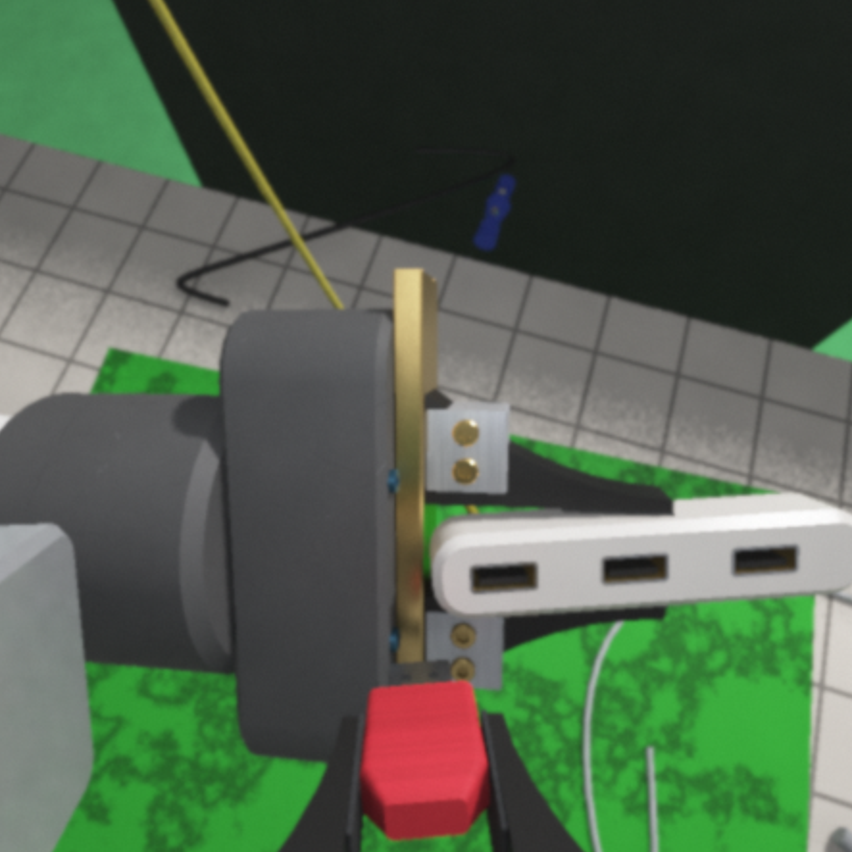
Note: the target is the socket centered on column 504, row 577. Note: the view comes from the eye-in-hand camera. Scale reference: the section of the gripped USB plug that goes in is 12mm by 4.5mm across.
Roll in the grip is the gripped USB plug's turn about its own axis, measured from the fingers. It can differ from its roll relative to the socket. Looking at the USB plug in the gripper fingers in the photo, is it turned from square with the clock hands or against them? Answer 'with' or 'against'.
against
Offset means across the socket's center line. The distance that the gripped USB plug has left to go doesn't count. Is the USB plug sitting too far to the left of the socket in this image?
Yes
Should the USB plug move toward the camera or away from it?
toward
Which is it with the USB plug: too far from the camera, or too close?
Too far from the camera, 15.7 mm.
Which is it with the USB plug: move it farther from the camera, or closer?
Move it closer to the camera, 15.7 mm.
